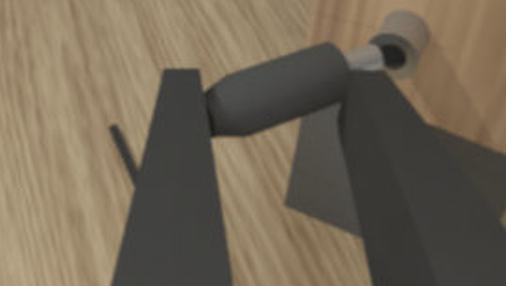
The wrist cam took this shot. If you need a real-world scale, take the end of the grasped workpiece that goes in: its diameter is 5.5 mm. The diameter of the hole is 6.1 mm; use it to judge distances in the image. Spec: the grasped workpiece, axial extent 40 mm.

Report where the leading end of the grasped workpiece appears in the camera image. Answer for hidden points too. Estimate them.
(377, 56)

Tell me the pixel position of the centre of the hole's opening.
(392, 56)

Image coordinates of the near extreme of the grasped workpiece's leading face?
(380, 50)

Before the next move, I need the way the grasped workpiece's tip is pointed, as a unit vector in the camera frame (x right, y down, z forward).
[0.91, -0.31, 0.28]

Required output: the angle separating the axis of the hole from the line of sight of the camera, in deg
37.2°

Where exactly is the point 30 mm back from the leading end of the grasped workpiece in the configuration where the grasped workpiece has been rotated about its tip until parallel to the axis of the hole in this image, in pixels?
(323, 147)

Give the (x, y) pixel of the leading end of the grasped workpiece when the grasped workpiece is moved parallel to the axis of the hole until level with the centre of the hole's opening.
(380, 50)

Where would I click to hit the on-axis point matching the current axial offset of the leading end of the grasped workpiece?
(389, 62)

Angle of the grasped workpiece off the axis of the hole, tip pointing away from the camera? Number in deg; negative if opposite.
-10.0

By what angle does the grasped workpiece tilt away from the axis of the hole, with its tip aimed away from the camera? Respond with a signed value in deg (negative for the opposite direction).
-10.0

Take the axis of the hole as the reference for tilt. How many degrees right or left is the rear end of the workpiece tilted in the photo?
32.1° left.

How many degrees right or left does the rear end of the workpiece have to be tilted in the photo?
32.1° right.
